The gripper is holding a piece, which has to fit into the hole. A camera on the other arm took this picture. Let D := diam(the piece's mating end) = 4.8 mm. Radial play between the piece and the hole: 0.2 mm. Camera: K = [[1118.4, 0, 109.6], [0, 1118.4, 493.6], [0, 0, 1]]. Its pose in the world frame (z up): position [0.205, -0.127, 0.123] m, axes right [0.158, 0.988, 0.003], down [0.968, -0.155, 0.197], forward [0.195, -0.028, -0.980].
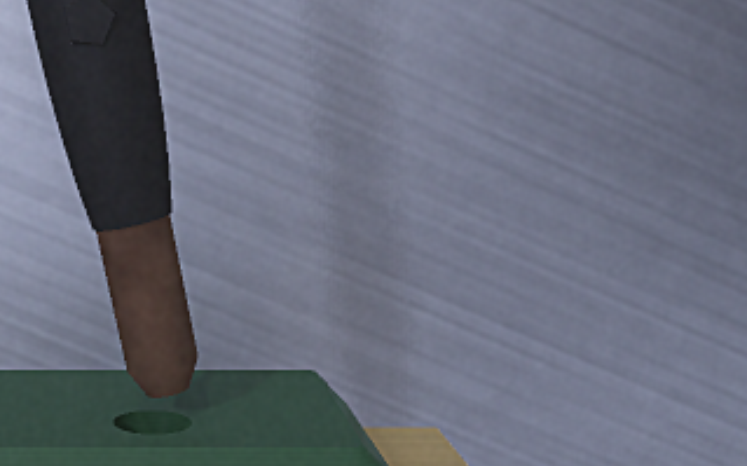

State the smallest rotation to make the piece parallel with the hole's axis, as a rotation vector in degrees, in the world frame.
[-2, 1, -12]

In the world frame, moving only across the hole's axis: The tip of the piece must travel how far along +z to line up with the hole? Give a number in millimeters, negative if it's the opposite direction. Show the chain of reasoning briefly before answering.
Move right ≈ -1.0 mm, along [0.17, 0.98, 0.05]
Move farther from the camera ≈ -0.5 mm, along [-0.17, 0.08, -0.98]
z: -1.0 × 0.05 + -0.5 × -0.98 = 0.4 mm
=> 0.4

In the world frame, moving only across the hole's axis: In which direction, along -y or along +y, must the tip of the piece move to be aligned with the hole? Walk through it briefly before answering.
Move right ≈ -1.0 mm, along [0.17, 0.98, 0.05]
Move farther from the camera ≈ -0.5 mm, along [-0.17, 0.08, -0.98]
y: -1.0 × 0.98 + -0.5 × 0.08 = -1.0 mm
=> -y

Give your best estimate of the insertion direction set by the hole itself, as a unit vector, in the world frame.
[0.97, -0.15, -0.18]

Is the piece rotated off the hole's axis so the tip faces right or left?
right

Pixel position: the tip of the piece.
[168, 390]

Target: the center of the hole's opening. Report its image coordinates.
[152, 422]

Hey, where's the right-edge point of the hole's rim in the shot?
[191, 422]

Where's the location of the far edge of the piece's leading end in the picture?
[168, 384]

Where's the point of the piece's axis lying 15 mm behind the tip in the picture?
[119, 161]

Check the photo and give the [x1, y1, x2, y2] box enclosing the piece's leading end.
[146, 382, 189, 397]

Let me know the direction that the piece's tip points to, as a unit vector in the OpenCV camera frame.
[0.22, 0.91, 0.35]

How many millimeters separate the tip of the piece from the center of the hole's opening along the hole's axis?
2.1 mm

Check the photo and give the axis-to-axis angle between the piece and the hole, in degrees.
13
